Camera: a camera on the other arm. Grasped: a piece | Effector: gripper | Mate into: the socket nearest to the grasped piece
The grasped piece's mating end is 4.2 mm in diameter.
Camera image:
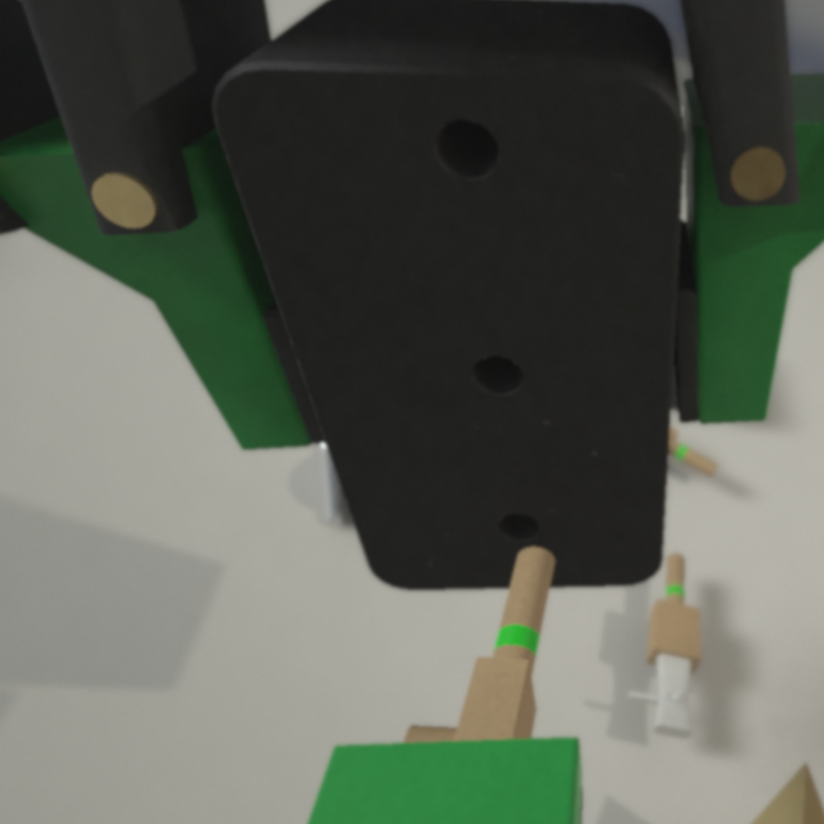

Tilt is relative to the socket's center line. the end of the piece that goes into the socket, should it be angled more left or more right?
left

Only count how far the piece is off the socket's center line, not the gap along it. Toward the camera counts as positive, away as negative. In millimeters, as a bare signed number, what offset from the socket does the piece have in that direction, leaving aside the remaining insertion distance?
-1.0

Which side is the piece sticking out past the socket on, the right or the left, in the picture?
right

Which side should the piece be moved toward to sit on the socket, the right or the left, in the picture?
left

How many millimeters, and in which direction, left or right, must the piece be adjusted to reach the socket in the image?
2.5 mm, left
